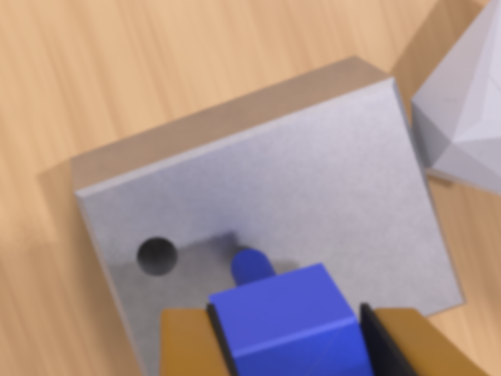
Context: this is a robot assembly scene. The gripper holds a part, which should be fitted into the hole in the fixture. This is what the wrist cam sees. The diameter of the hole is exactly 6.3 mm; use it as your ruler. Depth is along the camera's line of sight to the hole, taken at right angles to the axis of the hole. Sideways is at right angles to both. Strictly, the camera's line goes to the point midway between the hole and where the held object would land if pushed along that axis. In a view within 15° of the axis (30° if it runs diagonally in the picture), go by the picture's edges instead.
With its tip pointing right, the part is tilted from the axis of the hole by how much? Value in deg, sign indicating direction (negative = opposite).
1
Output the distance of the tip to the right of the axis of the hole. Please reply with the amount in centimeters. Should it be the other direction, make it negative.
1.2
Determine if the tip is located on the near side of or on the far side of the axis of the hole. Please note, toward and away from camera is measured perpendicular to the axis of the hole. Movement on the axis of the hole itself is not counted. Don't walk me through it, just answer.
Far side
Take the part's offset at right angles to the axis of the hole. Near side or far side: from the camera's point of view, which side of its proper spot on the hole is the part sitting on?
Far side
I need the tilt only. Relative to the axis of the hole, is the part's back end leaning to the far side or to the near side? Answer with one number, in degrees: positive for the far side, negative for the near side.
1
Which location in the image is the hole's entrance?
[157, 256]
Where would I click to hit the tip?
[250, 267]
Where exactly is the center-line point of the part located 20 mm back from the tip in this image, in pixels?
[276, 322]
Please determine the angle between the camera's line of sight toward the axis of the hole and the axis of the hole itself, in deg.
20
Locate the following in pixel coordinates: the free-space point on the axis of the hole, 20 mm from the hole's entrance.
[172, 307]
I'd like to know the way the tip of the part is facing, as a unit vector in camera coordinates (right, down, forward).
[0.00, -0.17, 0.99]
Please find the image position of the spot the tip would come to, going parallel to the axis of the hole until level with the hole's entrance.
[247, 262]
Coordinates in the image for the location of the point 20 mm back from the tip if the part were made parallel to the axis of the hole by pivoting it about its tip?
[278, 319]
